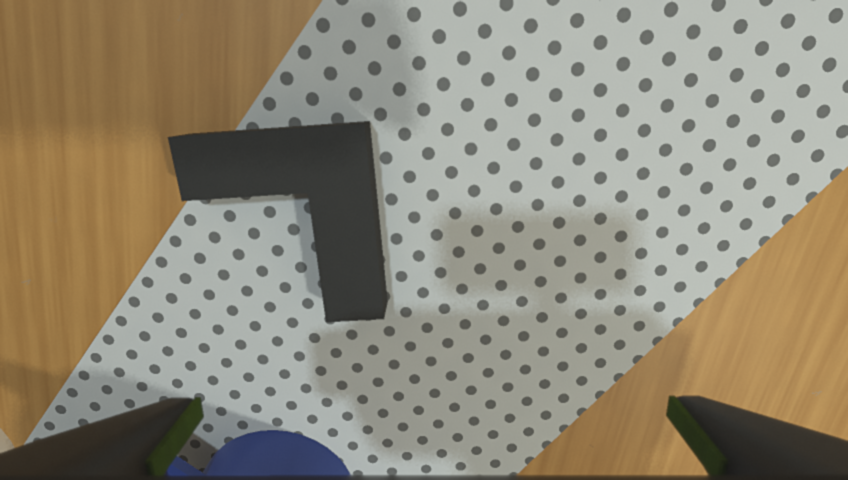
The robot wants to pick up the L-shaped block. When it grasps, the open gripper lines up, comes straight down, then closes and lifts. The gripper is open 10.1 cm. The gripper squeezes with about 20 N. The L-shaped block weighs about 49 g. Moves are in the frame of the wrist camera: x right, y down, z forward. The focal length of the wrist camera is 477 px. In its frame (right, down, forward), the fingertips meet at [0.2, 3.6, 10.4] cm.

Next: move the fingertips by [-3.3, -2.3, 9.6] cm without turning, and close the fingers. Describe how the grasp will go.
It's held firmly, and lifts cleanly.

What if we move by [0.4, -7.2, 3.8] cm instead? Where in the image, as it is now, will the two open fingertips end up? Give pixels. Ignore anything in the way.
[275, 122] and [614, 118]

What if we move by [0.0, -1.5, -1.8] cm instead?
[157, 357] and [718, 354]

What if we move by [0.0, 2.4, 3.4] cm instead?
[256, 449] and [607, 448]
